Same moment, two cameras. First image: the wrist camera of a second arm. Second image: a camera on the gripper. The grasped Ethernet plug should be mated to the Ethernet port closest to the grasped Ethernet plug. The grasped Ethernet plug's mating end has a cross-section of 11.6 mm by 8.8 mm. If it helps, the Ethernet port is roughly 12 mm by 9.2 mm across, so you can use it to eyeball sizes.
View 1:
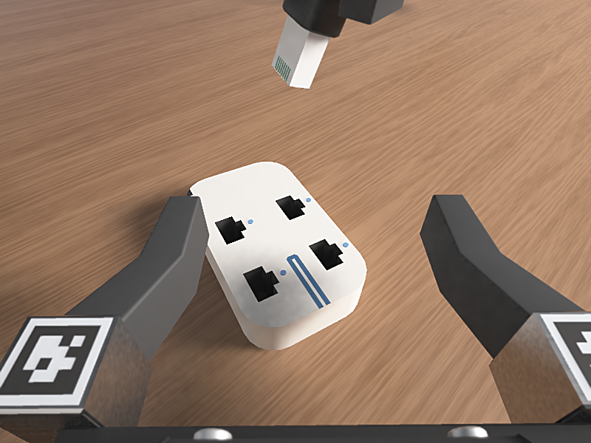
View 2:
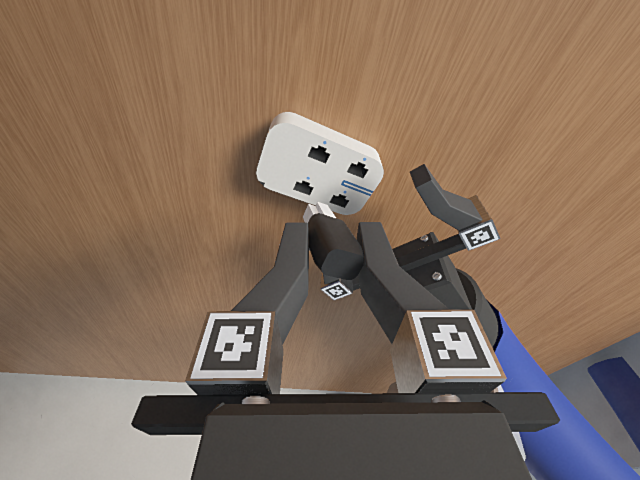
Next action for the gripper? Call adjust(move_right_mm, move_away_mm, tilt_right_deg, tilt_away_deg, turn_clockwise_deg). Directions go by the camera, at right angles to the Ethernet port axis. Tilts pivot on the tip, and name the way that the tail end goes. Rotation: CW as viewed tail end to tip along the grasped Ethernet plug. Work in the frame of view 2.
adjust(0.6, -1.3, -12, 15, -2)
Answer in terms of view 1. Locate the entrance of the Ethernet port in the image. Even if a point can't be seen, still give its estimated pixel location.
(289, 207)
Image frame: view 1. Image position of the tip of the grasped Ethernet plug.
(289, 77)
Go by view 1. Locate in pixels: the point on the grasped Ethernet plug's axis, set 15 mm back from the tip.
(309, 22)
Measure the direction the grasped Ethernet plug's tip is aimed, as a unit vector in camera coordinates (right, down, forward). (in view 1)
[-0.35, 0.70, 0.62]
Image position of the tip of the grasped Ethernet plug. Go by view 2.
(317, 214)
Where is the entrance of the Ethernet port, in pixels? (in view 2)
(318, 155)
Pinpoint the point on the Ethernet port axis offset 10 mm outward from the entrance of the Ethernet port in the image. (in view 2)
(318, 163)
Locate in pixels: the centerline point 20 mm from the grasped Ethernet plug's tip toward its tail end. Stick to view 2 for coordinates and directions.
(327, 234)
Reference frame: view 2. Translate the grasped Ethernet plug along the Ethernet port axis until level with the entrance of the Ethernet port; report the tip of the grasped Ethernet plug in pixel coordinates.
(317, 157)
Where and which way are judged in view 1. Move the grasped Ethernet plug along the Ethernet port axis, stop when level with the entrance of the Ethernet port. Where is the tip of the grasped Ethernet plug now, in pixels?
(286, 208)
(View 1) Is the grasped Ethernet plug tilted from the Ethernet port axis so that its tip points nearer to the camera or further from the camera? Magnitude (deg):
5° nearer
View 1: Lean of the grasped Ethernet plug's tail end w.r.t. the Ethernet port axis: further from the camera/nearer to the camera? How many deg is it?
5° further
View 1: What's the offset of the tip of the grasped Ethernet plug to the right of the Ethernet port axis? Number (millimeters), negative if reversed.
-1.3
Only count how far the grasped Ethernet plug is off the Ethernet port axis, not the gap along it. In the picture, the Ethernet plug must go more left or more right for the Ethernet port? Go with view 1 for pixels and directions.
More right
